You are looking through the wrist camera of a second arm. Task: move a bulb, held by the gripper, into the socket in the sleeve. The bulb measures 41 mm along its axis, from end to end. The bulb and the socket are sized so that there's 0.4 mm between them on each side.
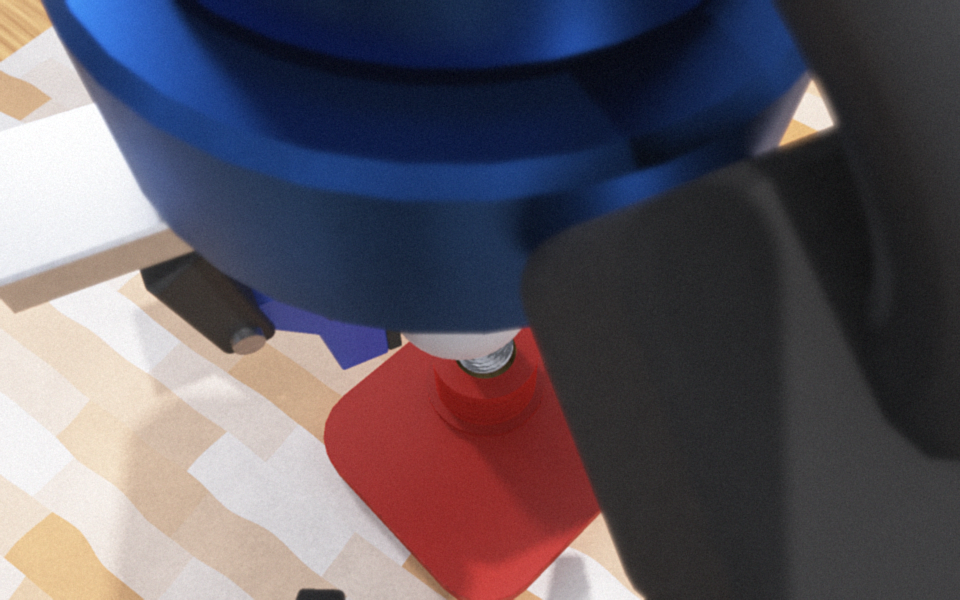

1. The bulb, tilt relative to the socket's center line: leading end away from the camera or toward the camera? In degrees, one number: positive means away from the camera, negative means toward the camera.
4.0

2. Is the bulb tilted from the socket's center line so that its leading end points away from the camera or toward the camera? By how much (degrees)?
Away, 4.0°

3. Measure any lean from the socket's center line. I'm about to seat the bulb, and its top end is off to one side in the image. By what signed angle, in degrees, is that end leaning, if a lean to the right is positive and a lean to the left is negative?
-8.6°

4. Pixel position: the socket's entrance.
(484, 350)

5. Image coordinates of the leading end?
(485, 347)

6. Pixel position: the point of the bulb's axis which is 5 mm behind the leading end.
(481, 337)

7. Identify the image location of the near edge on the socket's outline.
(485, 378)

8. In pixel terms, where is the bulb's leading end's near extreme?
(486, 374)

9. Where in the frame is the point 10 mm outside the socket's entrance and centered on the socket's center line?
(484, 325)

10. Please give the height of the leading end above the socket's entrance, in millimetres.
1 mm

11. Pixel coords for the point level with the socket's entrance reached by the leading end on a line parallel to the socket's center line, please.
(485, 350)

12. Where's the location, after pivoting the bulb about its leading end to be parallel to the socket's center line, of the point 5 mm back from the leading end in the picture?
(484, 335)

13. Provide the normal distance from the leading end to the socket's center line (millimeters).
0 mm
